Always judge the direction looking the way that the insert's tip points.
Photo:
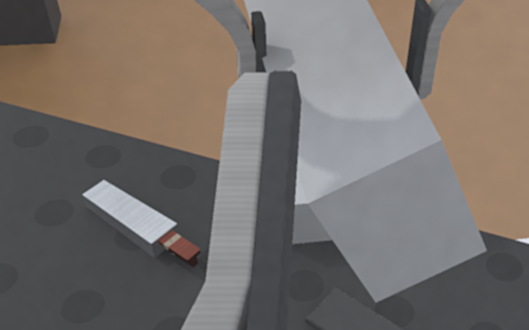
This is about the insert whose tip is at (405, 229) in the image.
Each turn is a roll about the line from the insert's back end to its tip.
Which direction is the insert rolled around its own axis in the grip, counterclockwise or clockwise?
Clockwise
